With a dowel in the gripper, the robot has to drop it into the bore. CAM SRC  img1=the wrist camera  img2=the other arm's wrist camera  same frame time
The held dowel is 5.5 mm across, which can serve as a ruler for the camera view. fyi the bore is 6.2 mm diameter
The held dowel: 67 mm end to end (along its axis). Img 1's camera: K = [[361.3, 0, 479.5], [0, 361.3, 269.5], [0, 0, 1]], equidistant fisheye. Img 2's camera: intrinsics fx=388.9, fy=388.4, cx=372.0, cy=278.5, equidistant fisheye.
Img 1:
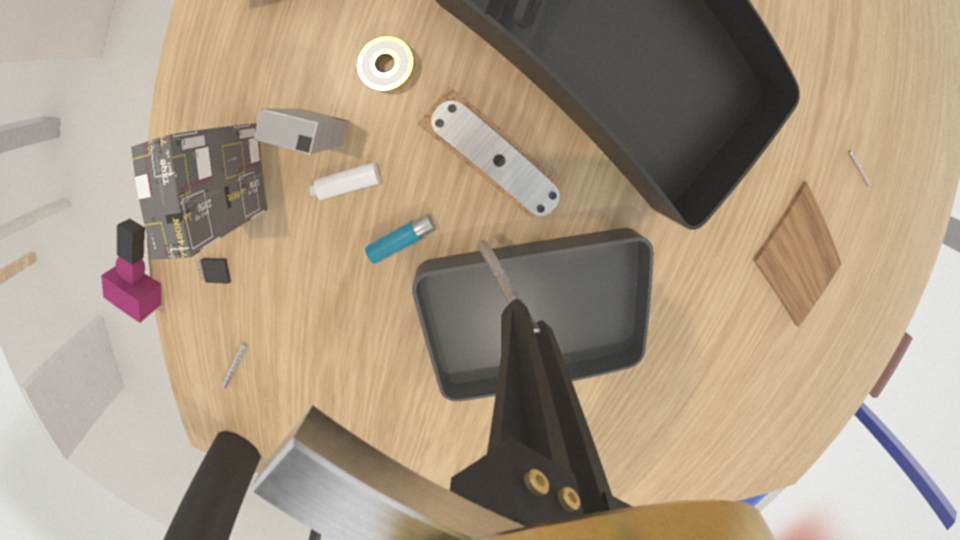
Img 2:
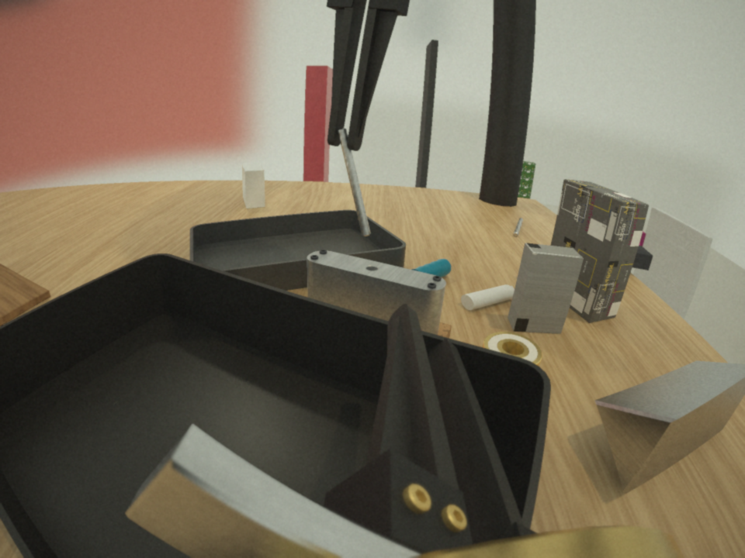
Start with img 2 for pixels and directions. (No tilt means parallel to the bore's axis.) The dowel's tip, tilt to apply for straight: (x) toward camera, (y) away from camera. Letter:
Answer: y
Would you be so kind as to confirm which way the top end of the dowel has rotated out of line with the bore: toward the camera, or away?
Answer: Away
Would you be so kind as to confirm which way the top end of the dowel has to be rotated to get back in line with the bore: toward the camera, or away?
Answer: Toward
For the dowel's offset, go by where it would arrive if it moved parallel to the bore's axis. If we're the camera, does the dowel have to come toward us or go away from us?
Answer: toward us
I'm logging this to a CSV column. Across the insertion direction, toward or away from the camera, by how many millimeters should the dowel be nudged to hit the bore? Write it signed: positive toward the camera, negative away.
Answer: 42.4
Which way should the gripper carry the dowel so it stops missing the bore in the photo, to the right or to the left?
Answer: It should carry it to the right.
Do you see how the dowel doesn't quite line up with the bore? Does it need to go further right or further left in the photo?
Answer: It needs to go further right.
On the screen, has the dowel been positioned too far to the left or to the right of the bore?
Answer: It has been positioned too far to the left.
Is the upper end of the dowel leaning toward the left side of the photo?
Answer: Yes
